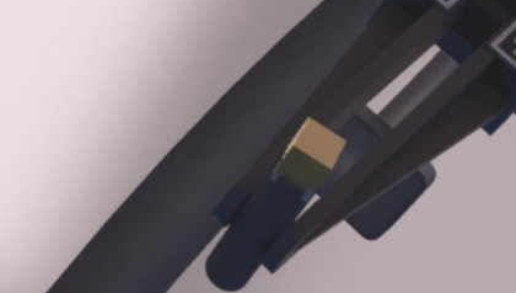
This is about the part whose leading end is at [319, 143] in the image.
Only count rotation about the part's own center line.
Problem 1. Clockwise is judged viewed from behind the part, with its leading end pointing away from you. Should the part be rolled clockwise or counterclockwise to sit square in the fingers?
counterclockwise
